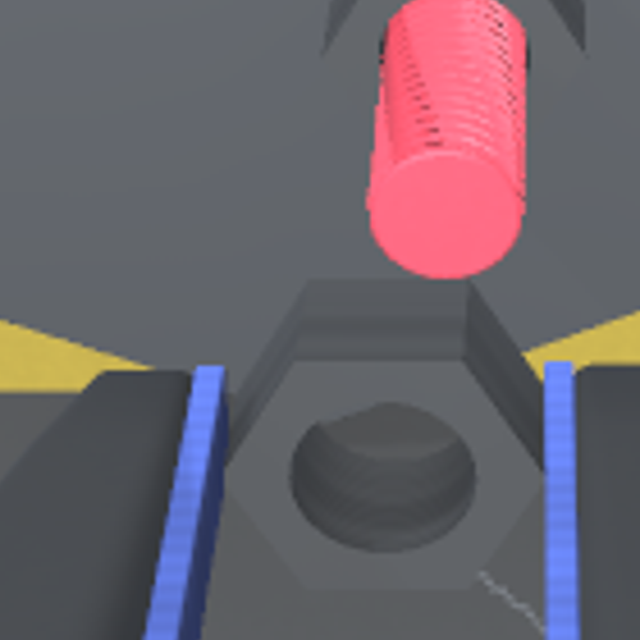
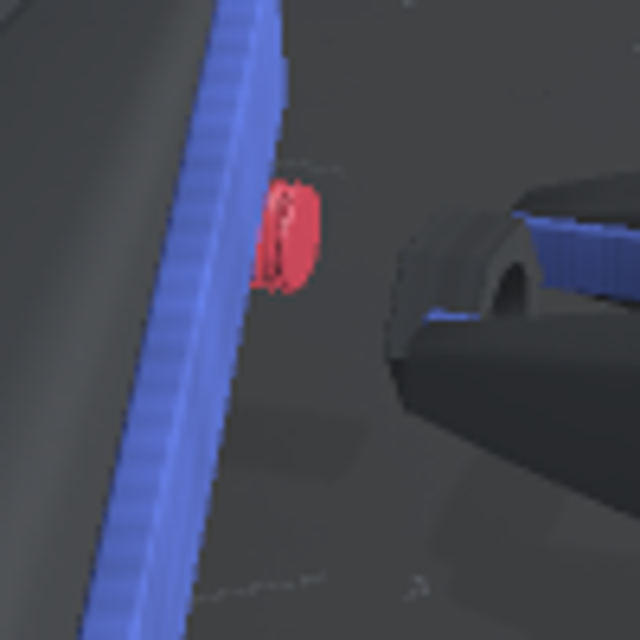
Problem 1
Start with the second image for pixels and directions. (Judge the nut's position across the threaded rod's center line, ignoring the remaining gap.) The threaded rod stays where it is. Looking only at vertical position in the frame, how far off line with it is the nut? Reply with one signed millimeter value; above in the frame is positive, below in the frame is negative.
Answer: -3.8 mm

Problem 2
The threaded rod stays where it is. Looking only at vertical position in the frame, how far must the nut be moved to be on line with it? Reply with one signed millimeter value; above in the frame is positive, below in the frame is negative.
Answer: +3.8 mm
